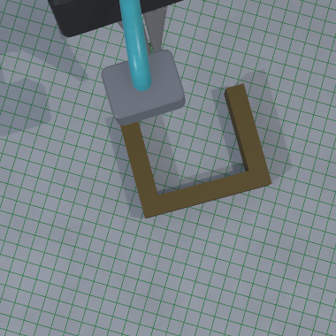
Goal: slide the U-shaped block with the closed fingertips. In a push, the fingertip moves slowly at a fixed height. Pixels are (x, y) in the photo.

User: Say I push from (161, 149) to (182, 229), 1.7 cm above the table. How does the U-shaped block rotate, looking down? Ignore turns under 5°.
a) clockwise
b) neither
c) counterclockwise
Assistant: c
